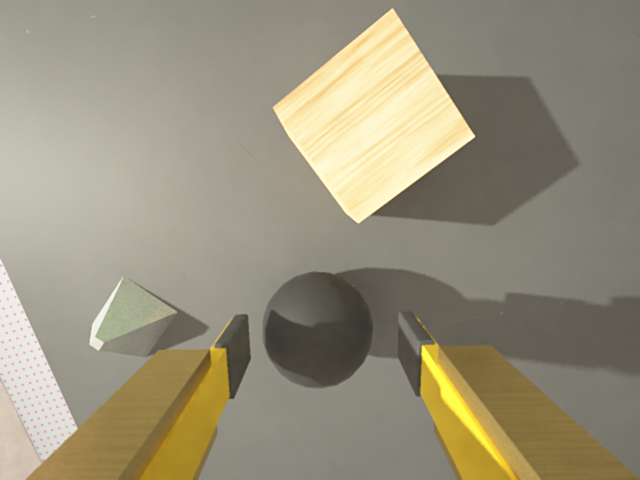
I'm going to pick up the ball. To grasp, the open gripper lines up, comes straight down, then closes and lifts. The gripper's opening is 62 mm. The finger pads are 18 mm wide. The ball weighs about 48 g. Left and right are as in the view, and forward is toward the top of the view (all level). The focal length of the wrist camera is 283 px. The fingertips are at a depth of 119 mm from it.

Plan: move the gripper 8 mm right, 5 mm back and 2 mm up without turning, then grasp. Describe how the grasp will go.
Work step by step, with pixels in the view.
Open fingertips: (267, 350) and (416, 348)
Their height above the table: 48 mm
Way in: clear.
The fingers overlap it by 6 mm from their tips.
They meet a corner or a slope.
That's too steep for friction to hold.
Answer: It slips out as the fingers close.

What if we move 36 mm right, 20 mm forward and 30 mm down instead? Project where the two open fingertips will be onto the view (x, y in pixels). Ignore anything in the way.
(333, 271) and (454, 269)

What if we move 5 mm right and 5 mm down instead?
(263, 331) and (405, 328)

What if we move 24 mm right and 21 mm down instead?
(308, 315) and (435, 313)
